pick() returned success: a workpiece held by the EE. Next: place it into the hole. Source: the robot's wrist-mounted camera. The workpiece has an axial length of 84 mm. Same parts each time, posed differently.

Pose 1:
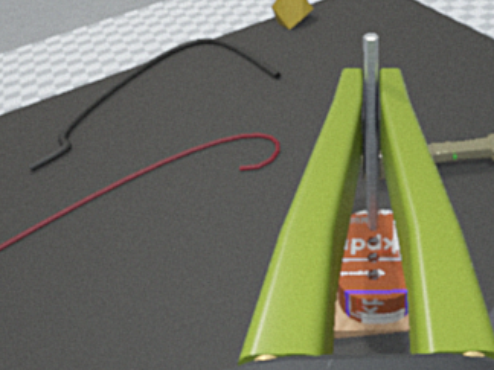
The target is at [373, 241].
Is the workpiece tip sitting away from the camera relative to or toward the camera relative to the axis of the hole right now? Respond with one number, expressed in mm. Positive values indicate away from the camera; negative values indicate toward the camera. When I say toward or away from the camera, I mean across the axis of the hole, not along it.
0.0
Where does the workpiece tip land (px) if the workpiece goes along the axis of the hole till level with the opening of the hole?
[373, 241]

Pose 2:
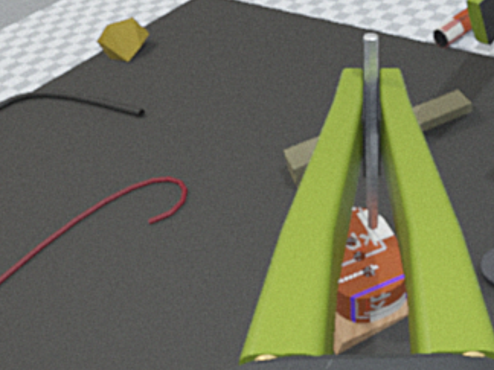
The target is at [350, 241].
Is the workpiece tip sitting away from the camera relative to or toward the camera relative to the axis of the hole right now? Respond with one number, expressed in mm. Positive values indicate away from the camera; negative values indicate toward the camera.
2.4
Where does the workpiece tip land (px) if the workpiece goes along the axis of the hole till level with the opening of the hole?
[373, 236]

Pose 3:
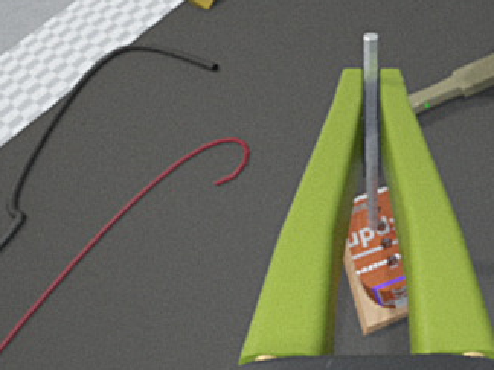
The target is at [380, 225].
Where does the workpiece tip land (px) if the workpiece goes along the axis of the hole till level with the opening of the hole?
[373, 227]

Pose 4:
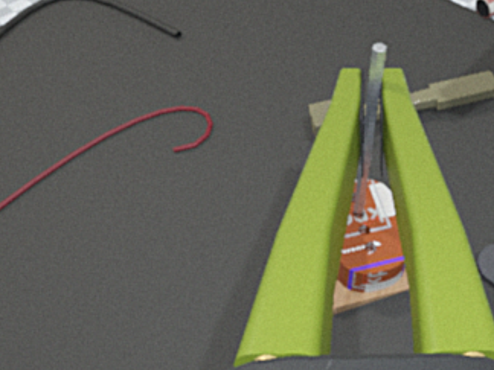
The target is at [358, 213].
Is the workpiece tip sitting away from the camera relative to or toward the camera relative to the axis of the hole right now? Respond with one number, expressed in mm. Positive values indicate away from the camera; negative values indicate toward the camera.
0.3
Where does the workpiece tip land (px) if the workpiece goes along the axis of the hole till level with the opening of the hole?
[358, 212]

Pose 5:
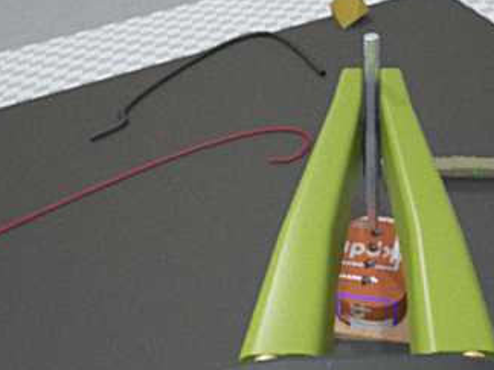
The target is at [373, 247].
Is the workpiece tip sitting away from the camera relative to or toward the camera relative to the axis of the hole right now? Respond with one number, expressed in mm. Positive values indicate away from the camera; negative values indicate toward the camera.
0.1
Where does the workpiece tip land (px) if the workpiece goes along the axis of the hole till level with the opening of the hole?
[373, 247]

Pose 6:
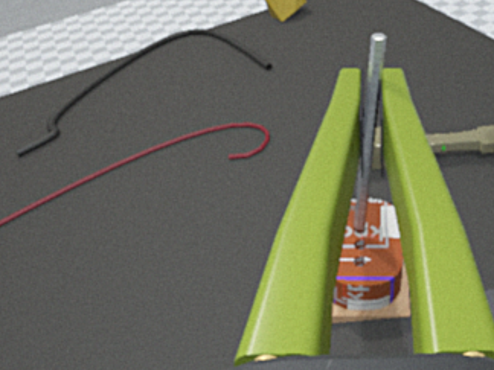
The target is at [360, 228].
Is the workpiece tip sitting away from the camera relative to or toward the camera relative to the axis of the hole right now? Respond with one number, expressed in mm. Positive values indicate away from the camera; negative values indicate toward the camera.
-3.2
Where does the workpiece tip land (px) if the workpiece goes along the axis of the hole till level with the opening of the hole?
[359, 234]

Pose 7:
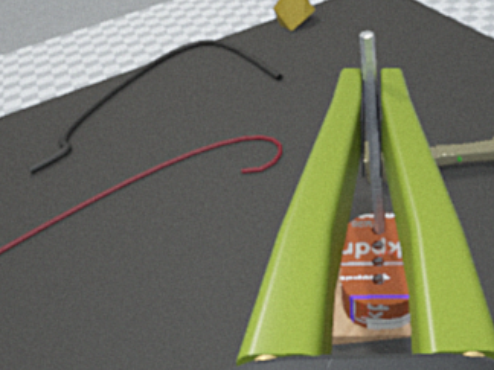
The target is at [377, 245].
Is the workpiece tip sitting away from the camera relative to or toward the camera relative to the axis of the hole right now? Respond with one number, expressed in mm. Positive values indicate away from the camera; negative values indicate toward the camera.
0.6
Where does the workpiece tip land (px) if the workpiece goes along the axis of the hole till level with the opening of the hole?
[380, 243]

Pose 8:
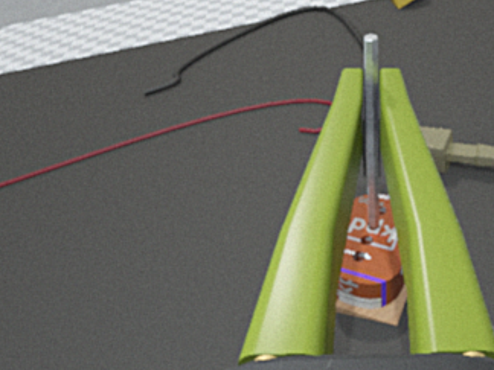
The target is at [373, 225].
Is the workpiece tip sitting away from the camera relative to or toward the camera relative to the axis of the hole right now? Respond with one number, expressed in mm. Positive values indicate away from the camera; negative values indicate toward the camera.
0.1
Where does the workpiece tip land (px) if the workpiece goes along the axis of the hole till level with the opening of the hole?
[374, 224]
